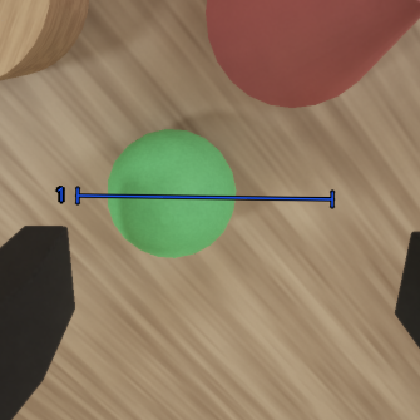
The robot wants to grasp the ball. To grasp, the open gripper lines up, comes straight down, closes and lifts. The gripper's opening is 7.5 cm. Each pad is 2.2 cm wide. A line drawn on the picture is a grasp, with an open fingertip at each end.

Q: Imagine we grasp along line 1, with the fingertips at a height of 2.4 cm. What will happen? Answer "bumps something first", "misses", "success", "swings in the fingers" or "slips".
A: success
